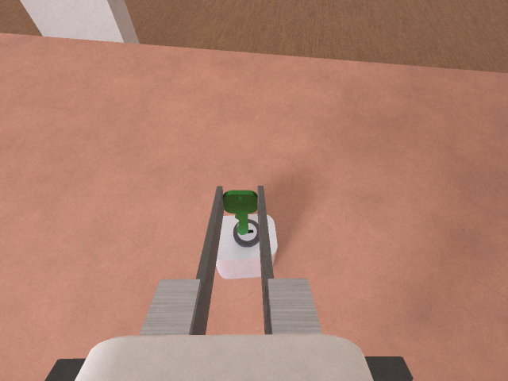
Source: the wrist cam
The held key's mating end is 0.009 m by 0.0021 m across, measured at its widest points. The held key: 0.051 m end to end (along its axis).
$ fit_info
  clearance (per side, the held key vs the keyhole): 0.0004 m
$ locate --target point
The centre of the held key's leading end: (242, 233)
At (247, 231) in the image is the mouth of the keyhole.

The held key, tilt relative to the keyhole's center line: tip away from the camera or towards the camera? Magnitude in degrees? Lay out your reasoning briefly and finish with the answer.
Tip at (242, 233)
50 mm back along its center line: (239, 192)
If it were straight, that would be at (240, 198)
The difference has a component of 5.3 px away from the camera
At about 1.47 px/mm, that's 5.3 / 1.47 = 3.6 mm
Its upper end leans asin(3.6 / 50) = 4° that way, so its tip points towards the camera
So: 4 degrees towards
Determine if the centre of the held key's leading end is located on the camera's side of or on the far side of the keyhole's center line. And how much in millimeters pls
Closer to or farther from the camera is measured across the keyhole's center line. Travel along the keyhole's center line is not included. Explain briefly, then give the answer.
Tip at (242, 233), keyhole at (247, 231)
Gap along the axis ≈ 8.8 mm
Pushed straight in, it lands at (242, 238)
Its miss has a component of 6.3 px towards the camera
Scale that way ≈ 1.22 px/mm
Offset = 6.3 / 1.22 = 5.2 mm
So: 5.2 mm to the camera's side
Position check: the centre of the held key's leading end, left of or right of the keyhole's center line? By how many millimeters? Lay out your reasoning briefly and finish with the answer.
Tip at (242, 233), keyhole at (247, 231)
Gap along the axis ≈ 8.8 mm
Pushed straight in, it lands at (242, 238)
Its miss has a component of 4.9 px left
Scale that way ≈ 1.3 px/mm
Offset = 4.9 / 1.3 = 3.8 mm
So: 3.8 mm left
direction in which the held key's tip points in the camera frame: [0.01, 0.61, 0.79]
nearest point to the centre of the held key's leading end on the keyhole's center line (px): (247, 226)
